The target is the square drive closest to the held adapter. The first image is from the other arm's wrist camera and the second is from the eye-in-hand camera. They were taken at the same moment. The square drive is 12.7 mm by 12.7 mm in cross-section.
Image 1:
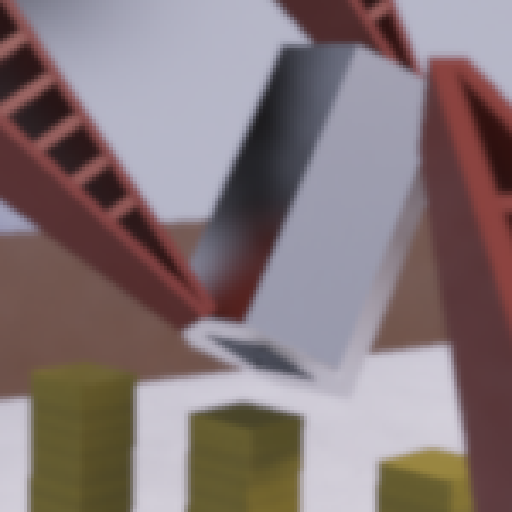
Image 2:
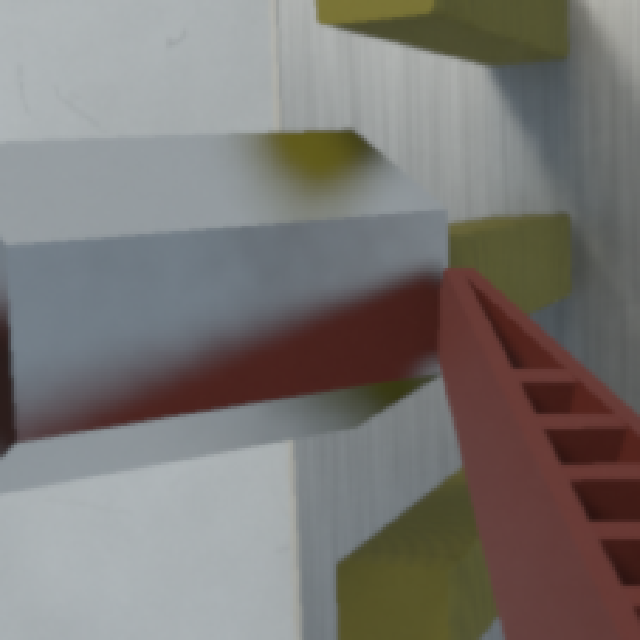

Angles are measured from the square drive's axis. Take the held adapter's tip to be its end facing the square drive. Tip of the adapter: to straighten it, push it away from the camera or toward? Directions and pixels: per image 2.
Away
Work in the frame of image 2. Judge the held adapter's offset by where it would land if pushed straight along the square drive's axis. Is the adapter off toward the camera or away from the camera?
toward the camera
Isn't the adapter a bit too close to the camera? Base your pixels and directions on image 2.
Yes
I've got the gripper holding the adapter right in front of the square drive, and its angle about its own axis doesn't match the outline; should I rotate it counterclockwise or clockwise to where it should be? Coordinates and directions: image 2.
Rotate it 3° counterclockwise.
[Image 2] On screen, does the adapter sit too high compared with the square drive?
Yes
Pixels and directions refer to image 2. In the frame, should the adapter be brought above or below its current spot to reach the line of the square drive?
Below
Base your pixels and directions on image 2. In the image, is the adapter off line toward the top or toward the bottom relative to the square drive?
Toward the top
